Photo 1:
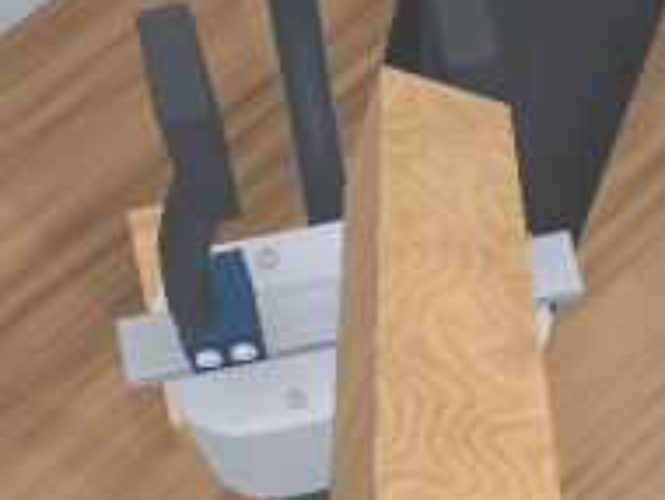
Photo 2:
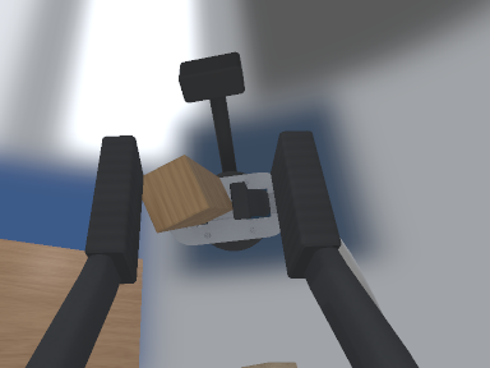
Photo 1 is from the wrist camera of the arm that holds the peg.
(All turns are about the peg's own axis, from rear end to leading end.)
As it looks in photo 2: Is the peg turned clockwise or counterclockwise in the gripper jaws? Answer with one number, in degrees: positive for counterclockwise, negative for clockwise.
19
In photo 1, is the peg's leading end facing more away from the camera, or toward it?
Away
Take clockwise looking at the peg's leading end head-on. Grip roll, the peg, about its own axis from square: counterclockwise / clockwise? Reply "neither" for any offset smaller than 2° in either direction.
Counterclockwise
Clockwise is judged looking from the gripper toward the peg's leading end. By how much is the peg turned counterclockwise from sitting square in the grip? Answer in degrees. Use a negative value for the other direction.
-19
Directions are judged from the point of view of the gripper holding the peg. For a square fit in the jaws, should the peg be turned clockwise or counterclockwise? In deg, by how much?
Counterclockwise, 19°
